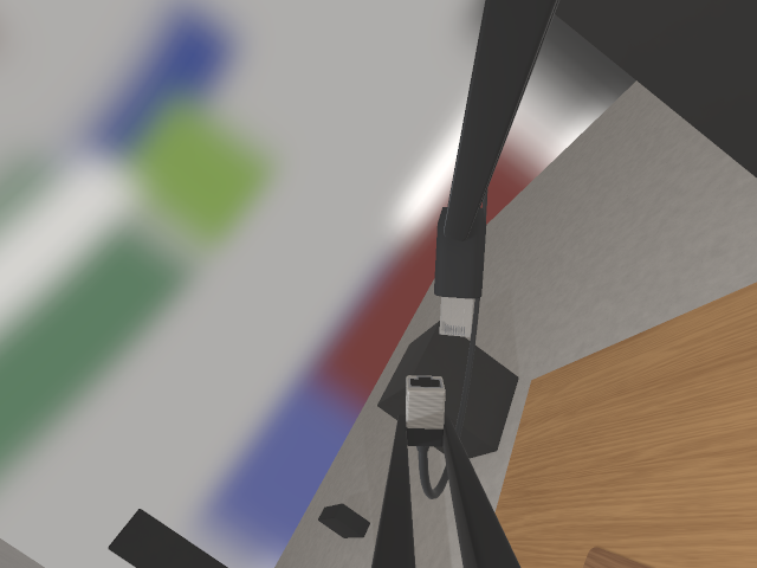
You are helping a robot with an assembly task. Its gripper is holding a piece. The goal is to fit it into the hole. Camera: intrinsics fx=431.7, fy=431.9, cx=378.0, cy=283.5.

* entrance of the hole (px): [425, 383]
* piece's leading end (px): [455, 334]
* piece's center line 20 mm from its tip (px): [458, 282]
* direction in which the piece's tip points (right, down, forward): [-0.03, 0.99, 0.13]
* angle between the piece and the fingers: 13°
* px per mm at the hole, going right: 2.5
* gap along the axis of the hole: 21.1 mm
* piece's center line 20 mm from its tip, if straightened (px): [458, 283]

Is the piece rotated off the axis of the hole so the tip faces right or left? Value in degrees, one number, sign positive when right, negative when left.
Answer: 0

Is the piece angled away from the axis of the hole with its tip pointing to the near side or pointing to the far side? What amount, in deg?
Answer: 6° to the near side

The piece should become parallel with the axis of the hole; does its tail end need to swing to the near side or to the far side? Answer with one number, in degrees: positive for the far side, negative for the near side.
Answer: -6

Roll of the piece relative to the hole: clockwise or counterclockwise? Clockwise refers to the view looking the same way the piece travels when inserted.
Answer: clockwise
